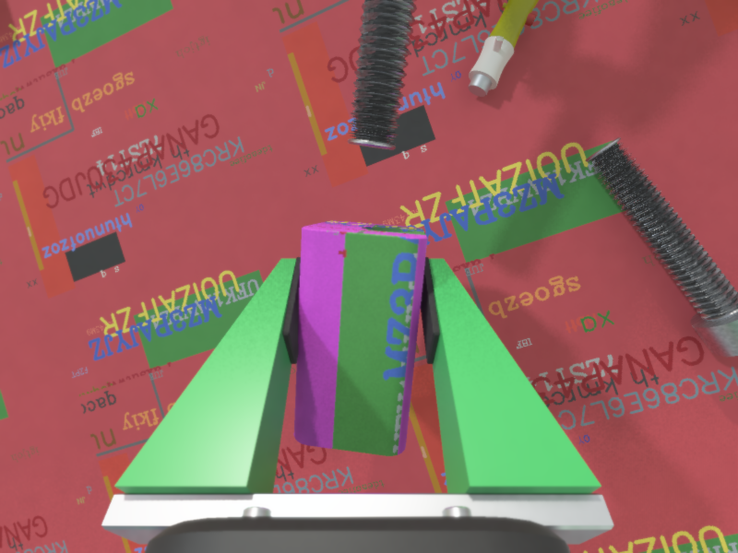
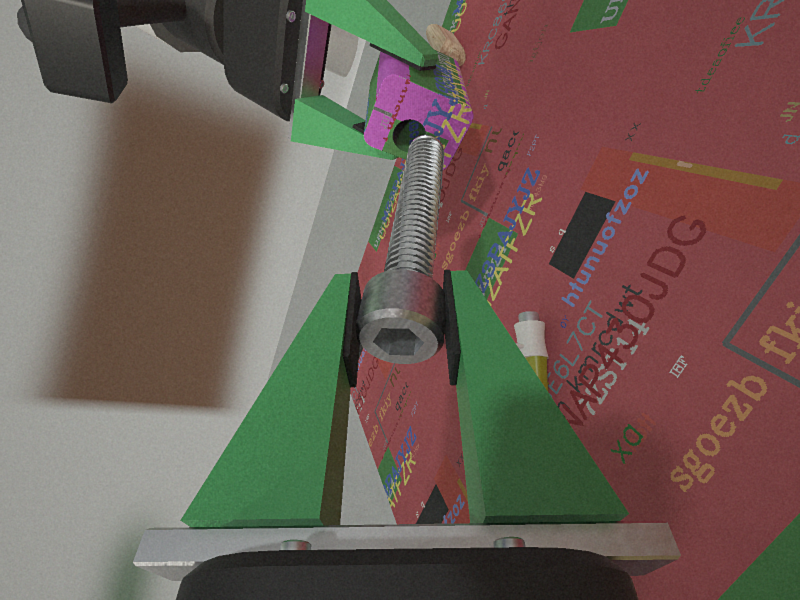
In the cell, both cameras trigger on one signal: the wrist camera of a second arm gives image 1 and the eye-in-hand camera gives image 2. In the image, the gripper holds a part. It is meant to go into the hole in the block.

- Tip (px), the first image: (371, 146)
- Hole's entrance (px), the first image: (386, 229)
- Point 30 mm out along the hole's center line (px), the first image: (395, 130)
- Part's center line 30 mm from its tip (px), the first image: (384, 40)
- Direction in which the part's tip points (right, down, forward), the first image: [-0.13, 0.94, 0.30]
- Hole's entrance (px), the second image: (409, 136)
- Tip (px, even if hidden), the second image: (426, 151)
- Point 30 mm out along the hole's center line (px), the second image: (410, 167)
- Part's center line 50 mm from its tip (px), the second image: (415, 223)
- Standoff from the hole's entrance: 25.5 mm
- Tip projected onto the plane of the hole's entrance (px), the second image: (423, 125)
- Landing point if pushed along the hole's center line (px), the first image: (365, 226)
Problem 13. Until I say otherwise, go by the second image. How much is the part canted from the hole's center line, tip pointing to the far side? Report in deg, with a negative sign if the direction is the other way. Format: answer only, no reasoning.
-1
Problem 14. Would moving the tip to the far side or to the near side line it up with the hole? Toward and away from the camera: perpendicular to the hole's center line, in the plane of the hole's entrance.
Far side
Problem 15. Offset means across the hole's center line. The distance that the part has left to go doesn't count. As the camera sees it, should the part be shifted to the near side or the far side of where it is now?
the far side
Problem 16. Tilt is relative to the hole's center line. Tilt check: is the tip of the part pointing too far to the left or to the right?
right
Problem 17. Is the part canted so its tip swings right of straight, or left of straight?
Right
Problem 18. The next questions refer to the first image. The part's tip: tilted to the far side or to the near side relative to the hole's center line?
Far side
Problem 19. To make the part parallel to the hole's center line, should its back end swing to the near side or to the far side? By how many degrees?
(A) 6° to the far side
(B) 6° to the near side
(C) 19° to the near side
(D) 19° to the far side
A
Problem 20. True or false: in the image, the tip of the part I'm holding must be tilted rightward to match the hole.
True
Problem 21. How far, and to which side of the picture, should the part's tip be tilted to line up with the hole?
4° to the right
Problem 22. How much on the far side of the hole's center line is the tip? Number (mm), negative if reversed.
4.9
